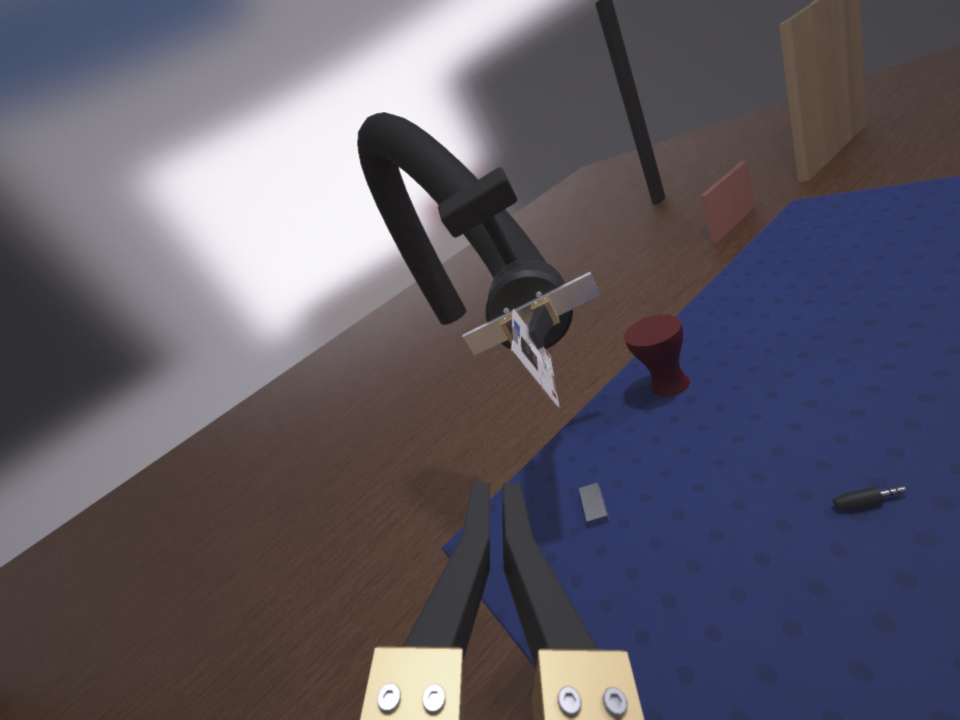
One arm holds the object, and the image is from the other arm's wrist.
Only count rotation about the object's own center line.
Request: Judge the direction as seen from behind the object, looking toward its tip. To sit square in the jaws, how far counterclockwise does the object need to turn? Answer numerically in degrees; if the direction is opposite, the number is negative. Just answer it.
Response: +9
